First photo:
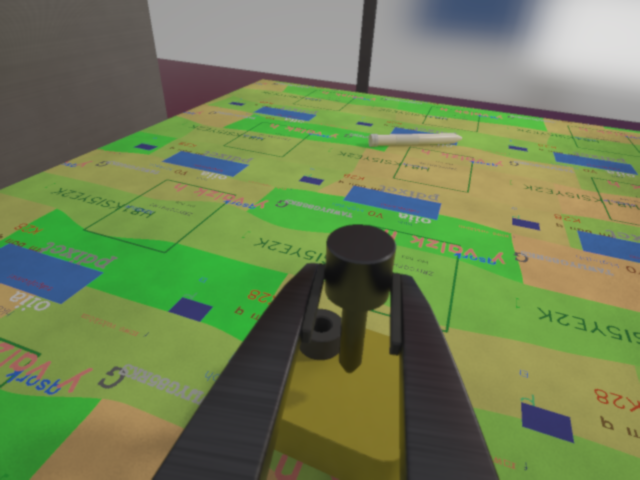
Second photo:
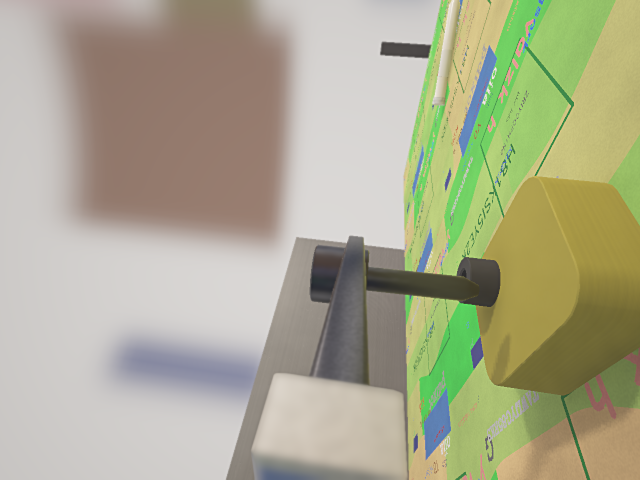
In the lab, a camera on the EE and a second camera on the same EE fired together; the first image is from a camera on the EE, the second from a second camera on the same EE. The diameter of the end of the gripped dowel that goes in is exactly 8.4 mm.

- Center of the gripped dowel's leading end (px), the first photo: [349, 369]
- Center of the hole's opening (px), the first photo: [321, 323]
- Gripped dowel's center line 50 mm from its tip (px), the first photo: [359, 257]
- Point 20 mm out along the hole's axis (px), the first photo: [323, 286]
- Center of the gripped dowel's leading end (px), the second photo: [477, 290]
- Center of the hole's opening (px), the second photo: [462, 279]
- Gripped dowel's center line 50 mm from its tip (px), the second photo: [329, 274]
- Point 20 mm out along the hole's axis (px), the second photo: [413, 273]
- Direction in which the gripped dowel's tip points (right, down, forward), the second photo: [0.99, 0.10, -0.10]
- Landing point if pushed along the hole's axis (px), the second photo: [486, 291]
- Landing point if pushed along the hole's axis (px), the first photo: [348, 374]
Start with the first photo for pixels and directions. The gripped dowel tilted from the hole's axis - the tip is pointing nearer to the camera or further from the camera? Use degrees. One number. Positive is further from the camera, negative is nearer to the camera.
+0.1
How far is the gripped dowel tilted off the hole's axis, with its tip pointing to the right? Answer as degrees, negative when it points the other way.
+1.1
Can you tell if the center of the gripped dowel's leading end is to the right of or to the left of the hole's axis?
Right
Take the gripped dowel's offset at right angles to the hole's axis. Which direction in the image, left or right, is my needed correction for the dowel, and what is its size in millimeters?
Left, 12.3 mm
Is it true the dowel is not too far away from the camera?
Yes
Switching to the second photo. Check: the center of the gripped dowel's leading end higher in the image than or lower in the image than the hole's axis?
Lower
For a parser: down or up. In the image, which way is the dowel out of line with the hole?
down
